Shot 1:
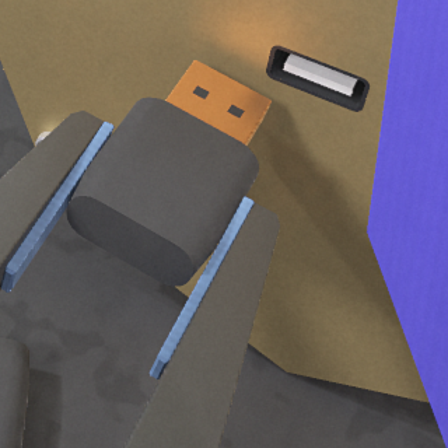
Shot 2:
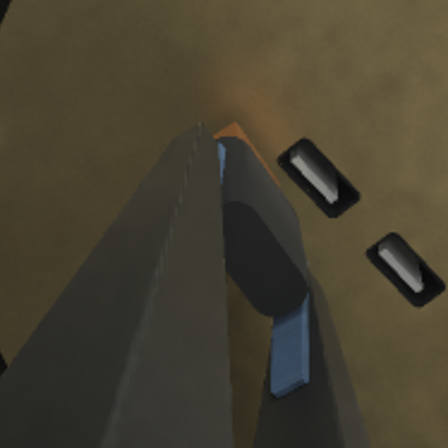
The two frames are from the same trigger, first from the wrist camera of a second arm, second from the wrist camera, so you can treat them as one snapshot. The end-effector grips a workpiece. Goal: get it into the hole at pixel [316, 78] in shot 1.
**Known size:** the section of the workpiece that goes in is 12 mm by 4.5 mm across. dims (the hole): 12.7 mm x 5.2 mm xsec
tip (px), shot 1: (228, 89)
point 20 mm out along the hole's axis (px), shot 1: (263, 178)
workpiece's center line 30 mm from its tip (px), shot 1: (139, 225)
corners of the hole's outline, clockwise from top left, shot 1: (275, 47), (366, 82), (357, 109), (269, 74)
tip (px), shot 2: (245, 159)
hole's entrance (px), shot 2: (319, 178)
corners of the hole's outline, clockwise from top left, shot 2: (279, 160), (305, 140), (358, 196), (332, 216)
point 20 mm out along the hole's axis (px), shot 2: (321, 244)
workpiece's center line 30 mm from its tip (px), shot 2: (254, 249)
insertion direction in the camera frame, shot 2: [0.00, -0.34, 0.94]
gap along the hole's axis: 3.0 mm
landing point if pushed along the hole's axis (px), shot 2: (246, 151)
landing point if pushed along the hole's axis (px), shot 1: (236, 76)
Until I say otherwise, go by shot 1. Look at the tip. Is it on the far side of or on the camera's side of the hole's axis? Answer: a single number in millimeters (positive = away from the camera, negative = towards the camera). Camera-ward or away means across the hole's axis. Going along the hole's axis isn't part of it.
+7.4
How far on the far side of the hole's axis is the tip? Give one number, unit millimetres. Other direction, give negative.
+7.4
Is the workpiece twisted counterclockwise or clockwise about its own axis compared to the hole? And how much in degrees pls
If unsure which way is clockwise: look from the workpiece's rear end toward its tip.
clockwise, 8°
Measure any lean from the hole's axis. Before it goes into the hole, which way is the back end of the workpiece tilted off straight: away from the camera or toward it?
The back end is tilted 6° toward the camera.
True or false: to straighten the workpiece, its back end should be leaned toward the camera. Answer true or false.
false
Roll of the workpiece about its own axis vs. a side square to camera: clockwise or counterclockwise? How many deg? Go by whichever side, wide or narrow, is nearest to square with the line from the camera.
counterclockwise, 7°
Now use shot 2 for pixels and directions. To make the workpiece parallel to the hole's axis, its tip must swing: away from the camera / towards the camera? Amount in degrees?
towards, 4°
